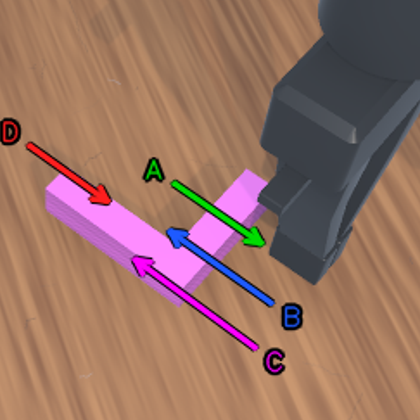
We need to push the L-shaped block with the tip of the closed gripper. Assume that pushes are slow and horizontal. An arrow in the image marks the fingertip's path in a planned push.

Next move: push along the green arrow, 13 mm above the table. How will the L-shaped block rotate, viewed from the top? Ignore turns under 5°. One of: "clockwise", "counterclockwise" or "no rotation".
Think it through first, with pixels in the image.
The push goes from (174, 183) to (260, 243).
In the image, it goes mostly right.
The center of mass is at (162, 232). Projected to the push's height, it's at (163, 228).
The push's line passes above the center of mass.
Pushing right, above the center of mass, turns it clockwise.
Answer: clockwise
